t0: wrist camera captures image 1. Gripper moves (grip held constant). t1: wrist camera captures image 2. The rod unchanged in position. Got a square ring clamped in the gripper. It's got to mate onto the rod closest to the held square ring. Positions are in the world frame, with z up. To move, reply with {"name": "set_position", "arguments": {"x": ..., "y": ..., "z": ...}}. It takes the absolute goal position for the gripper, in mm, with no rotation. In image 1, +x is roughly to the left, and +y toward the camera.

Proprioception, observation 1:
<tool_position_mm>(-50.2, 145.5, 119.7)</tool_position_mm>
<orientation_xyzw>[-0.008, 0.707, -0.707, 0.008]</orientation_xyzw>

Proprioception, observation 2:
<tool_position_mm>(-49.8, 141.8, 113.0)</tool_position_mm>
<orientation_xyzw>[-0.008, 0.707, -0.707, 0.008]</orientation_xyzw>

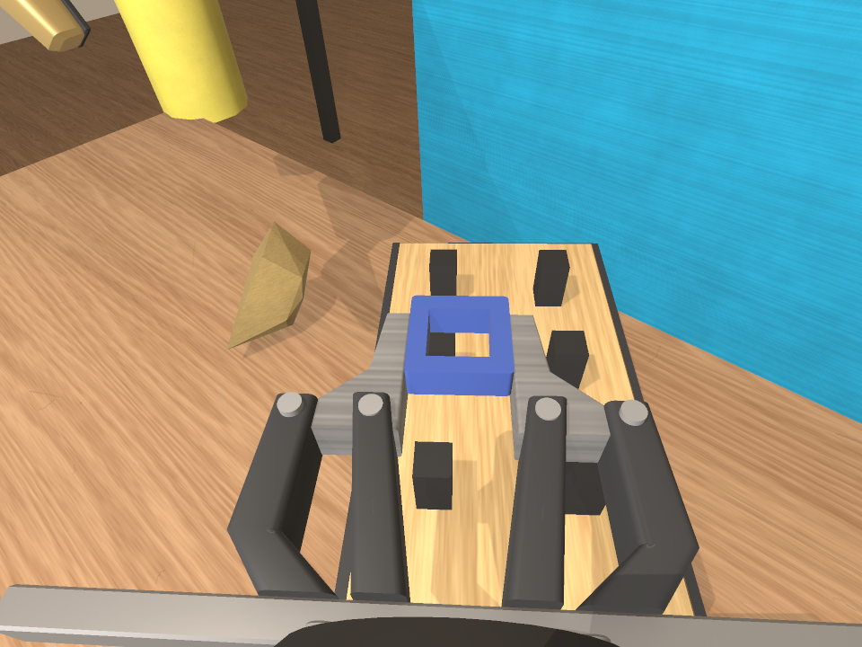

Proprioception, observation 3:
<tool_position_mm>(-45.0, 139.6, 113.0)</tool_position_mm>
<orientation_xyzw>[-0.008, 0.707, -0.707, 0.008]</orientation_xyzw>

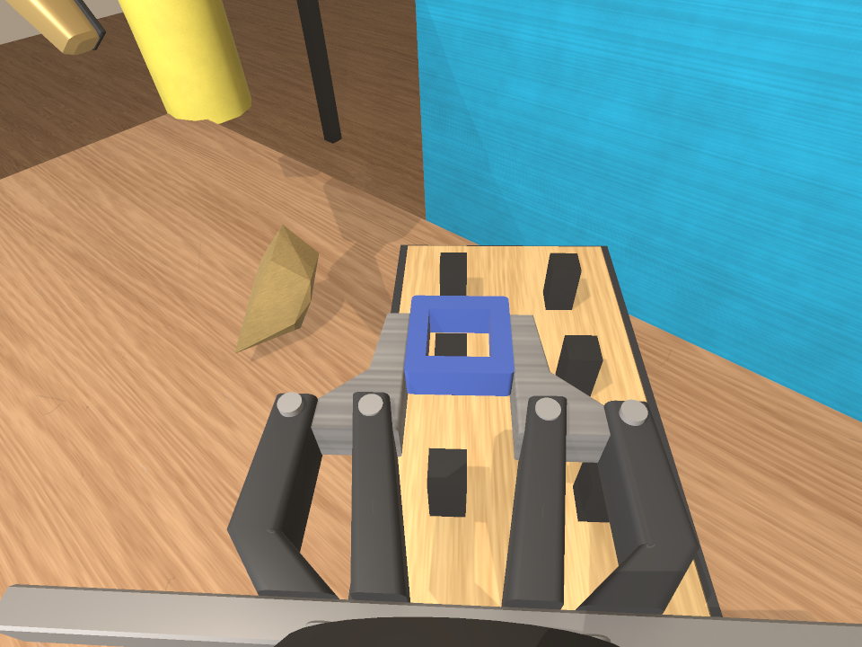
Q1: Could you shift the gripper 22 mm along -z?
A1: {"name": "set_position", "arguments": {"x": -45.0, "y": 139.6, "z": 91.0}}
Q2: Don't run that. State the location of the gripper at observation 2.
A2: (-49.8, 141.8, 113.0)
